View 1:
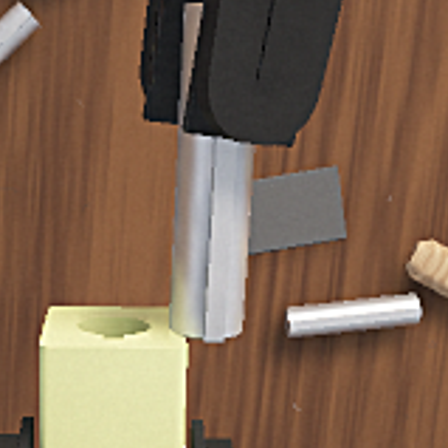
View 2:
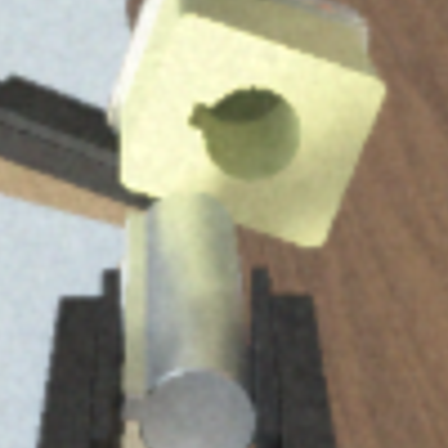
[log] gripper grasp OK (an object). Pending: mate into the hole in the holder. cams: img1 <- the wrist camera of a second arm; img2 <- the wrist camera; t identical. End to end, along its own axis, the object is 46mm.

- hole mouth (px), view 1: [113, 326]
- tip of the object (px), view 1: [205, 330]
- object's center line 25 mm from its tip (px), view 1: [215, 158]
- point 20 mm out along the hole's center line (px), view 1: [116, 192]
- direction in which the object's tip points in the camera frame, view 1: [-0.02, 0.95, 0.30]
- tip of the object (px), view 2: [187, 234]
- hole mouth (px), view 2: [252, 133]
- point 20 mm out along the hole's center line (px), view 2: [265, 193]
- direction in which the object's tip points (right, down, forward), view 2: [-0.02, -0.34, 0.94]
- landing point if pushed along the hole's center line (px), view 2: [187, 234]
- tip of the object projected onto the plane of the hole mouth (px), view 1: [205, 332]
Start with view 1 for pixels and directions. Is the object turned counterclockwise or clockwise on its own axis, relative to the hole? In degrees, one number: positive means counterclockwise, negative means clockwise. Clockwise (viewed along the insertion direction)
6.7
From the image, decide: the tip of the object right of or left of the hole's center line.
right
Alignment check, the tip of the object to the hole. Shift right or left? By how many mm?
left, 13.6 mm
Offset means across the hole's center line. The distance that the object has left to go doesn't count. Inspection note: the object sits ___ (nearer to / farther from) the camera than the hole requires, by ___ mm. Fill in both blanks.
Nearer to, 2.2 mm
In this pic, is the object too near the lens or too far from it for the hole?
Too near
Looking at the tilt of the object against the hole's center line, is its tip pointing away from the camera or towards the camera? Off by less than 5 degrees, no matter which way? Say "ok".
ok
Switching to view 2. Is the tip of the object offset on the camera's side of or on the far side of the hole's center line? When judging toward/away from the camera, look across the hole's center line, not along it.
far side
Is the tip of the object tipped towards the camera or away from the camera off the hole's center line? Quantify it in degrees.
towards, 0.6 degrees
